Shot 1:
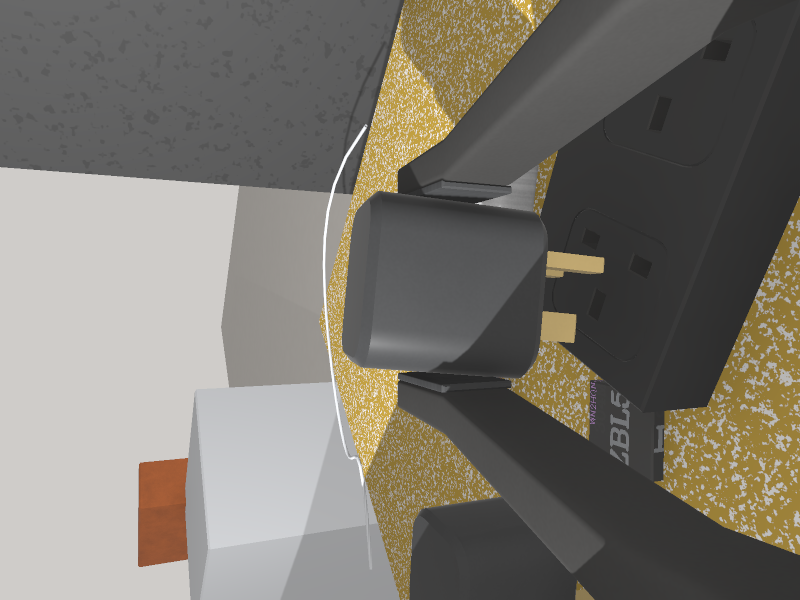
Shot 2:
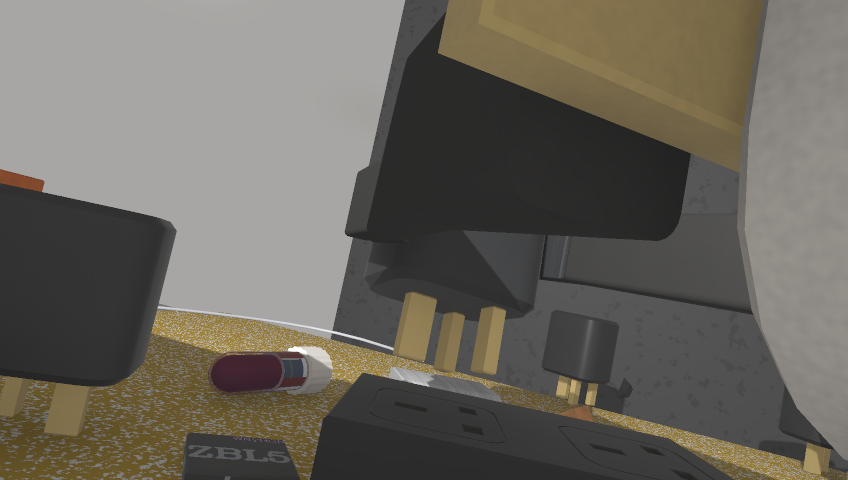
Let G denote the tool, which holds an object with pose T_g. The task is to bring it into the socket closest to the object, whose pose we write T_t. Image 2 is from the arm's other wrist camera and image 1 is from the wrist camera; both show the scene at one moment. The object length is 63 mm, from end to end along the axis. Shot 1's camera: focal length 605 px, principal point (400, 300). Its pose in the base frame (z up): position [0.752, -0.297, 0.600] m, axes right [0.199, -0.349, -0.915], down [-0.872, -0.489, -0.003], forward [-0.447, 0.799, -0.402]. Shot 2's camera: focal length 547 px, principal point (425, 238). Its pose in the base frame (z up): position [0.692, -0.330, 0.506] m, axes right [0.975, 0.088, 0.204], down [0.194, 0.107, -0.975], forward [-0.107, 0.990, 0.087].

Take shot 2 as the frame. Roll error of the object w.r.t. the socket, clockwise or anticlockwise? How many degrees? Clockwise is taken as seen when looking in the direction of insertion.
25° anticlockwise
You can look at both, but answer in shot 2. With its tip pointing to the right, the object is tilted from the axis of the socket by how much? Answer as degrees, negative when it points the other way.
1
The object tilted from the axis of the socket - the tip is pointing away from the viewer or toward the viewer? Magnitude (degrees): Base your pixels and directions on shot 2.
12° toward
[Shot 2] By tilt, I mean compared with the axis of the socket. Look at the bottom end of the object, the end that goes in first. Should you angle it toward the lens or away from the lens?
away
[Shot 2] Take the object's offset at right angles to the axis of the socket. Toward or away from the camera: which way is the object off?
Toward the camera
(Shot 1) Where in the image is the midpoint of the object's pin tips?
(575, 302)
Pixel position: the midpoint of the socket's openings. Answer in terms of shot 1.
(603, 281)
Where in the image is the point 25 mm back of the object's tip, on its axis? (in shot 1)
(492, 293)
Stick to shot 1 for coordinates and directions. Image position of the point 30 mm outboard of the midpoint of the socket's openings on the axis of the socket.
(519, 280)
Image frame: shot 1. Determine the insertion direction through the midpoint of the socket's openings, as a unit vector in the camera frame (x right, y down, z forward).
[0.92, 0.00, 0.40]
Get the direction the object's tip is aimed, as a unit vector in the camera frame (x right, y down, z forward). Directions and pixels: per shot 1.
[0.97, 0.09, 0.21]
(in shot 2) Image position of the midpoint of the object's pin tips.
(432, 364)
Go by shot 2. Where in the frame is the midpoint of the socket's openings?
(436, 412)
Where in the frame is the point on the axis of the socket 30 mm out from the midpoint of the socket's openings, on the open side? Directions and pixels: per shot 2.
(457, 307)
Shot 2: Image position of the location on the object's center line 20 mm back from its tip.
(446, 294)
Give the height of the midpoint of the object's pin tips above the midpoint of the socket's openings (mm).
13.4
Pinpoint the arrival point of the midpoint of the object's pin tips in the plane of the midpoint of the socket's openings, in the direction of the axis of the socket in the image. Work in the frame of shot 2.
(422, 413)
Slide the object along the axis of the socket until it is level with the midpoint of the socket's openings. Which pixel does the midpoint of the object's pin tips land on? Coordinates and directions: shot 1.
(611, 302)
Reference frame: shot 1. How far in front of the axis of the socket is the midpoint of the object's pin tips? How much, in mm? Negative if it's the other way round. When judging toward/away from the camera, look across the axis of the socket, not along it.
3.6
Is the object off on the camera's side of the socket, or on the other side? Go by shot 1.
the camera's side
